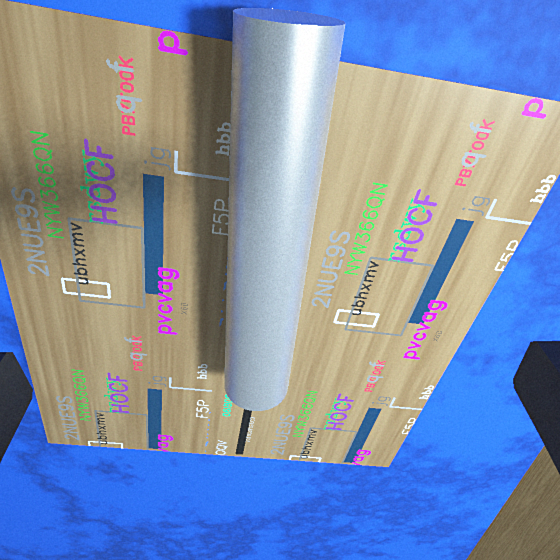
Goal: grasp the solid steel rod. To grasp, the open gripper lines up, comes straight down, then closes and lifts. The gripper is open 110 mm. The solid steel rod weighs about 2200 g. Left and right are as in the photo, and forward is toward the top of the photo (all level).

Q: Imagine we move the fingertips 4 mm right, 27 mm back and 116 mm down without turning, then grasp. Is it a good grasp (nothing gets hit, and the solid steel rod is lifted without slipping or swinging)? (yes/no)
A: no

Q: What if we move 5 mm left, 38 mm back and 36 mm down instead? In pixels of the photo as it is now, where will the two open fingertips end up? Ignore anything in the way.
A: (96, 365) and (422, 358)

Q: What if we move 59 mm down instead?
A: (103, 232) and (438, 227)
